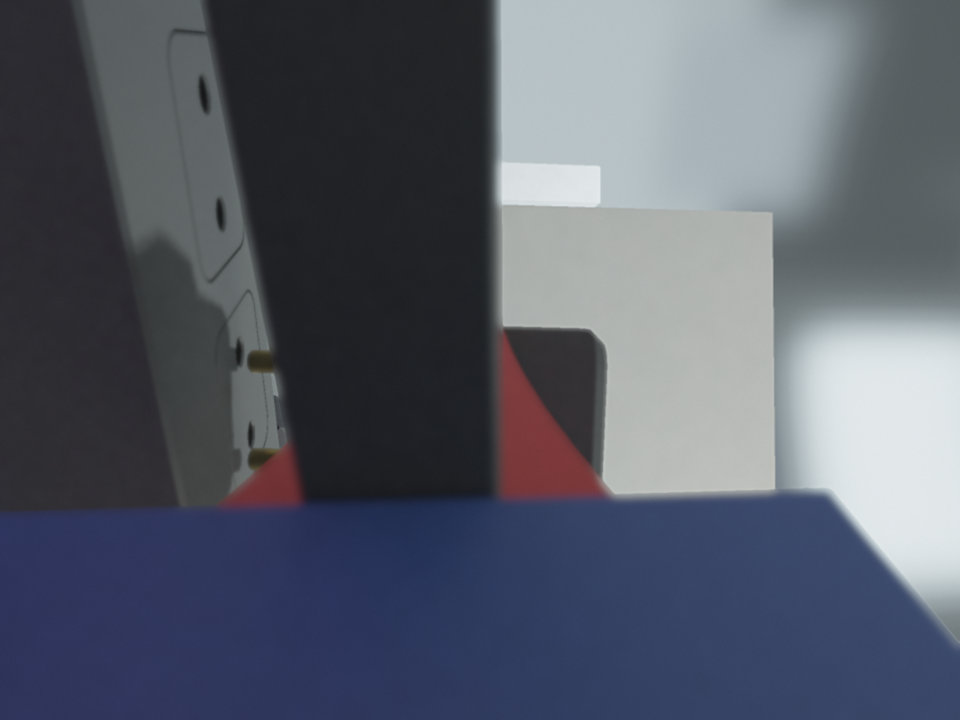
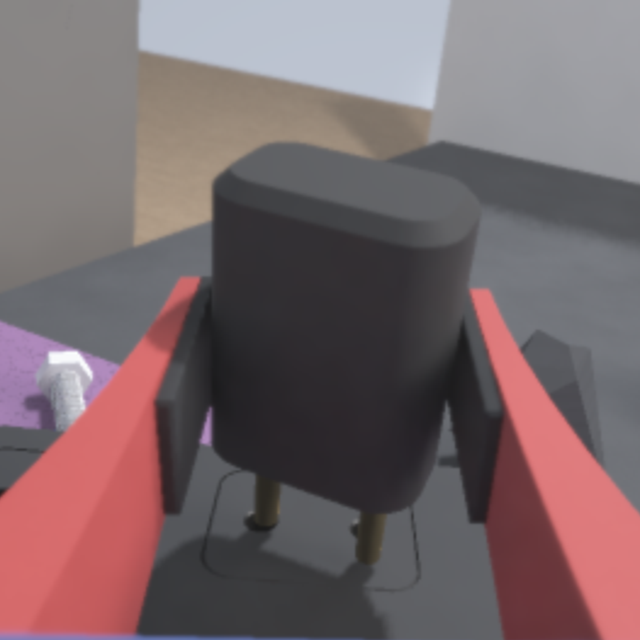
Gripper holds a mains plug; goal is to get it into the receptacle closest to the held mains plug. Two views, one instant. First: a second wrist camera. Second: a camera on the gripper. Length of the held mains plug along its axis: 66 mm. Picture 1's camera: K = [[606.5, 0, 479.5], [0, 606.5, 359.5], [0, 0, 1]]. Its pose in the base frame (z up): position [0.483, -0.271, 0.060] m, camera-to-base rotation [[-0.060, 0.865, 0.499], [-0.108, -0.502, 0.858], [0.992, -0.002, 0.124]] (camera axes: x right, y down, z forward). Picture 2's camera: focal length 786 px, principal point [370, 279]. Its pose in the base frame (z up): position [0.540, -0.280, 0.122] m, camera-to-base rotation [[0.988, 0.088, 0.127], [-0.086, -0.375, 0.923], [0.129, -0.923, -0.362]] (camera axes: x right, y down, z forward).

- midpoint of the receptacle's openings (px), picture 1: [246, 394]
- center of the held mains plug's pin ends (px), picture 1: [250, 410]
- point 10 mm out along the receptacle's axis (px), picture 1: [297, 394]
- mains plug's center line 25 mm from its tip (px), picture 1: [380, 414]
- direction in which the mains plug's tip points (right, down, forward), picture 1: [-1.00, -0.03, 0.00]
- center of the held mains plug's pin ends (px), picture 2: [315, 537]
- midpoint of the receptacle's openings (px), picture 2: [314, 525]
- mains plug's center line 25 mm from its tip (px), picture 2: [326, 423]
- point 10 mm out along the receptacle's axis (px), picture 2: [319, 479]
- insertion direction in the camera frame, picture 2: [-0.13, 0.92, 0.36]
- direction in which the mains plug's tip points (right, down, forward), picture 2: [-0.10, 0.87, 0.48]
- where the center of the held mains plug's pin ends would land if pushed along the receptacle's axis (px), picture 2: [314, 546]
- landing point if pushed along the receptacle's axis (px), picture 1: [239, 410]

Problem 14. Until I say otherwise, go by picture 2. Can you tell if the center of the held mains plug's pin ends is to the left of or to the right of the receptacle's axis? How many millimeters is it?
0.6 mm right

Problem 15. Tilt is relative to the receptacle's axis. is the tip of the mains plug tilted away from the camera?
yes

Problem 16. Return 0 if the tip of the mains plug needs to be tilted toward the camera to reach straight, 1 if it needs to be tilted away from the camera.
0

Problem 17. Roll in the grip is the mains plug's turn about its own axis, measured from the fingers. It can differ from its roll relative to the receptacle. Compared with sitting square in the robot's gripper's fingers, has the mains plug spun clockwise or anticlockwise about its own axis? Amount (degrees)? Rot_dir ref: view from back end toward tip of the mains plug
22 deg clockwise

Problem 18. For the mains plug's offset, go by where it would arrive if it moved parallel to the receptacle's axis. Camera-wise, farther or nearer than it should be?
Nearer

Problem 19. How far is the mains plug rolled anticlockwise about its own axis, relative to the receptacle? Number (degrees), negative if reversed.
-22

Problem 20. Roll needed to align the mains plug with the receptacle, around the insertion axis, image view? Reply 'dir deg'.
ccw 22

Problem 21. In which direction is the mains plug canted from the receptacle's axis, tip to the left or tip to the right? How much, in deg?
1 deg right

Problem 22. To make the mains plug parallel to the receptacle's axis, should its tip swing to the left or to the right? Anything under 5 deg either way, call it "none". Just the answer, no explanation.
none

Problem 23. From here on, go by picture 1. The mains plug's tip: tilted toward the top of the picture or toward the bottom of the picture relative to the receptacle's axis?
up

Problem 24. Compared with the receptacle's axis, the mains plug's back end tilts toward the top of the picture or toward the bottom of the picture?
down
